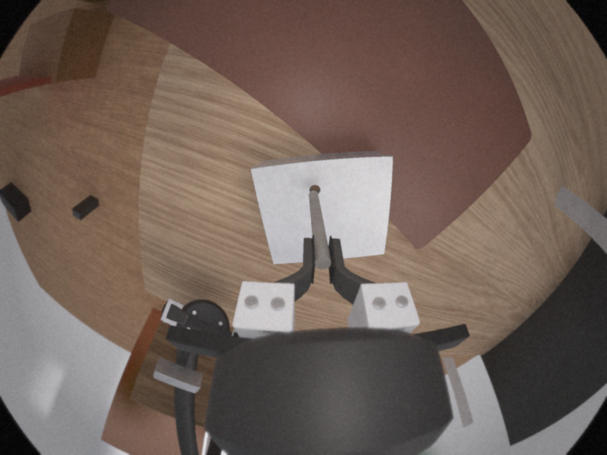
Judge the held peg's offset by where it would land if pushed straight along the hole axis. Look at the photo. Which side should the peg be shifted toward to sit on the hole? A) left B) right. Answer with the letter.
B

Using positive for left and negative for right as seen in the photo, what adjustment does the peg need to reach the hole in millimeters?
-1 mm

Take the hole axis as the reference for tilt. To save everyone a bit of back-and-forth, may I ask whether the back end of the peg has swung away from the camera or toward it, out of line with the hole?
Toward

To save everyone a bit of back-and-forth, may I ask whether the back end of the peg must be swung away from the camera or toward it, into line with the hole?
Away

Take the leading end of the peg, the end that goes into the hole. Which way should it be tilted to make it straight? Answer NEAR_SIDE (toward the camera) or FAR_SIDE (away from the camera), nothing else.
NEAR_SIDE
